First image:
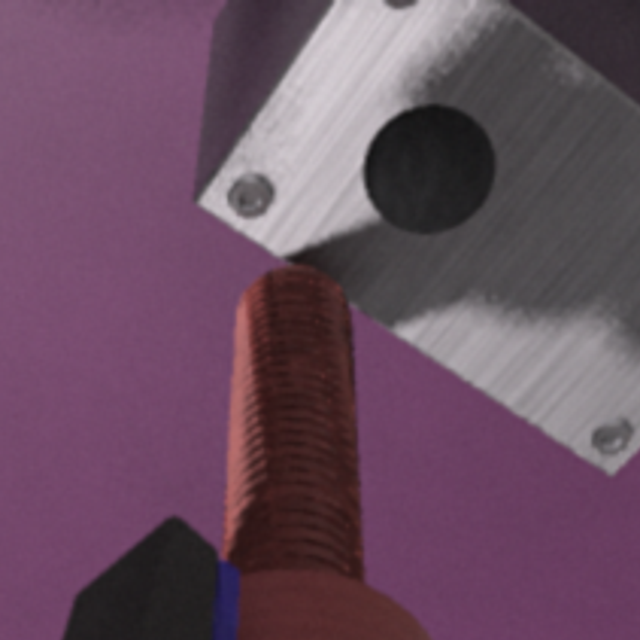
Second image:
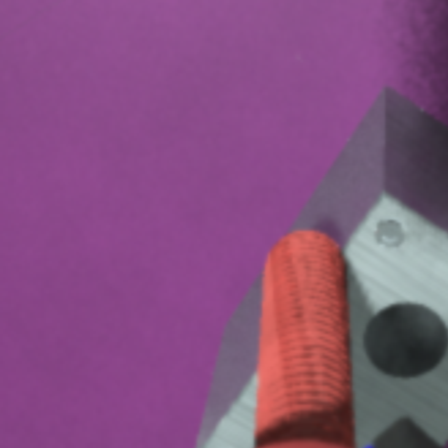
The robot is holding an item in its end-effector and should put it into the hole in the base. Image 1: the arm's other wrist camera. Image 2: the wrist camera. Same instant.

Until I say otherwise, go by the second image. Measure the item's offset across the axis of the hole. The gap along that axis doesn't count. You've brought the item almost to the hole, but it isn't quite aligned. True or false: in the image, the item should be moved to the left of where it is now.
False
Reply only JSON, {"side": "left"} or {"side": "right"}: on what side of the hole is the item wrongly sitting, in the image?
{"side": "left"}
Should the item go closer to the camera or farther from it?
Farther
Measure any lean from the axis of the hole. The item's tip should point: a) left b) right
b
